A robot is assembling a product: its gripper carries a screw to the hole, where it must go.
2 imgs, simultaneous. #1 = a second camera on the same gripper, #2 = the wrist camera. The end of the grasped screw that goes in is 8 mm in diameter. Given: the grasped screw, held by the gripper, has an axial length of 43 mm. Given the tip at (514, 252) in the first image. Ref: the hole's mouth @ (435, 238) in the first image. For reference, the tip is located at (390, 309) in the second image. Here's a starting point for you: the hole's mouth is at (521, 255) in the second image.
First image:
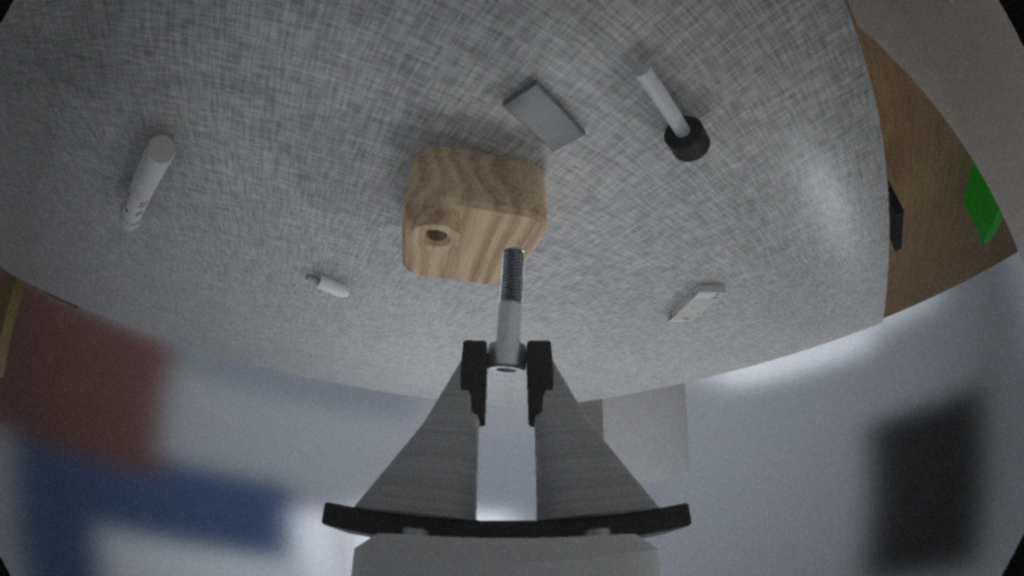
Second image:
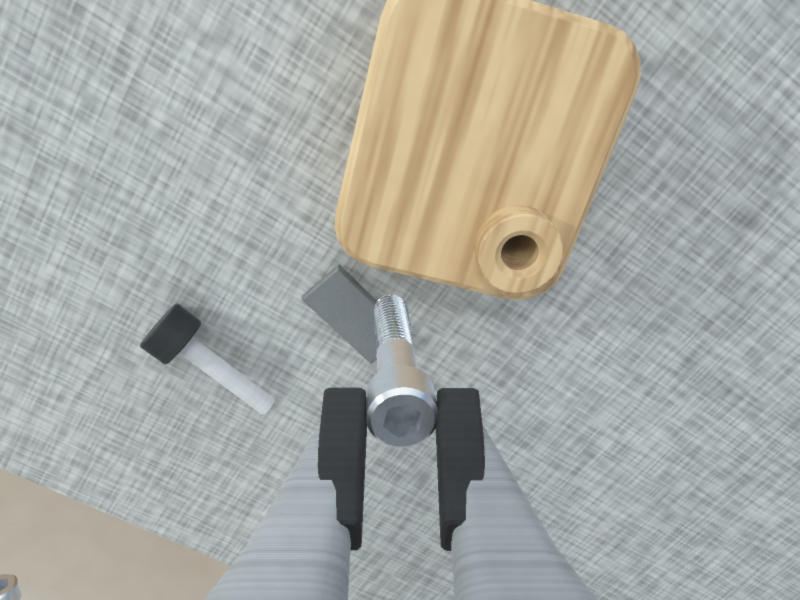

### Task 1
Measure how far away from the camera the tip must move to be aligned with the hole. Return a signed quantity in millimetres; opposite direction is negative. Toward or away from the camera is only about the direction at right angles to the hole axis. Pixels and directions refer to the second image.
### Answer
-0.3
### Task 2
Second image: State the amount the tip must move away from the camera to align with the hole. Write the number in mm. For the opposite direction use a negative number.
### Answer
-0.3
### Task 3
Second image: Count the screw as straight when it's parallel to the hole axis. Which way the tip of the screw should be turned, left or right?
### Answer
It should be turned to the right.
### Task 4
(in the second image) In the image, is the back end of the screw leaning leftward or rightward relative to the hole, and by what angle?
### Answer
Rightward, 2.4°
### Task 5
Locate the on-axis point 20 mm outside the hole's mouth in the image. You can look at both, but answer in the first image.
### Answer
(429, 283)
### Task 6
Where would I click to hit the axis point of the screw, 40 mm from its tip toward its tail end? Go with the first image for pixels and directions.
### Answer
(506, 361)
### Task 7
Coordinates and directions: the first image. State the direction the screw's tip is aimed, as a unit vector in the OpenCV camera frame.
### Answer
[0.07, -0.91, 0.41]
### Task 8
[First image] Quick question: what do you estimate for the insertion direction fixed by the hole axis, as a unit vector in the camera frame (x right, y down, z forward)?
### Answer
[0.02, -0.91, 0.41]
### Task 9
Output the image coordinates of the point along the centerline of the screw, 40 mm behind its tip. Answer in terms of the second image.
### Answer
(401, 411)
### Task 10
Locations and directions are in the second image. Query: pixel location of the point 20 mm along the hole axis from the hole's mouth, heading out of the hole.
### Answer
(539, 289)
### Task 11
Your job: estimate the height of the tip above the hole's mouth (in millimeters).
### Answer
11.1 mm
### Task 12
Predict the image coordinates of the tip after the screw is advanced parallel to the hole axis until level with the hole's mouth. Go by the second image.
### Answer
(390, 289)
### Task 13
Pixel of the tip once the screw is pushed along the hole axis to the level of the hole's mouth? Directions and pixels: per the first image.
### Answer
(514, 226)
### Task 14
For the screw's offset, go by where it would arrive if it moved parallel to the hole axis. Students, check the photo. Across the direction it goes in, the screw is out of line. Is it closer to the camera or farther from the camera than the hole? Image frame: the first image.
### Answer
Closer
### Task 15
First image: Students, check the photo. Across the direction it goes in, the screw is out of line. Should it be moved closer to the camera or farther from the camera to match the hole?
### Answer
Farther
